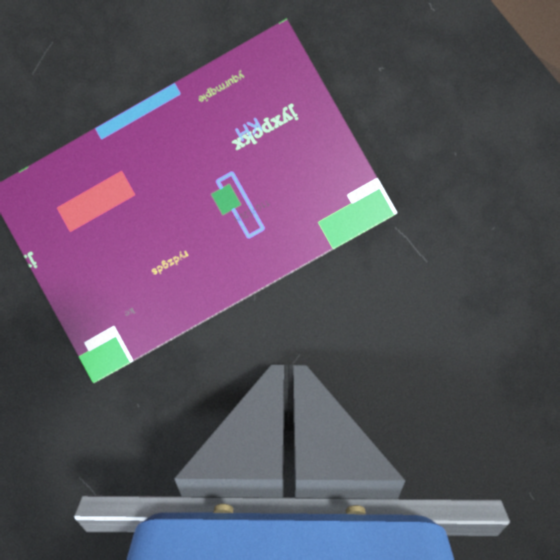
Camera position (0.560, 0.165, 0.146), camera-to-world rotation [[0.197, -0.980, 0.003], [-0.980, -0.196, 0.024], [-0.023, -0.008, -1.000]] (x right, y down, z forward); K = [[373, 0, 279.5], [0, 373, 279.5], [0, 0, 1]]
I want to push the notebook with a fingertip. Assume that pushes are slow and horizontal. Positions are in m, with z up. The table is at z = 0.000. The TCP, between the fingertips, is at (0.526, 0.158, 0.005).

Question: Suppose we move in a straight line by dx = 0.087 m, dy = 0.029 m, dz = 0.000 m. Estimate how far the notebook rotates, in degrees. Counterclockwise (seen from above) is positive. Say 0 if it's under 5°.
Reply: 37
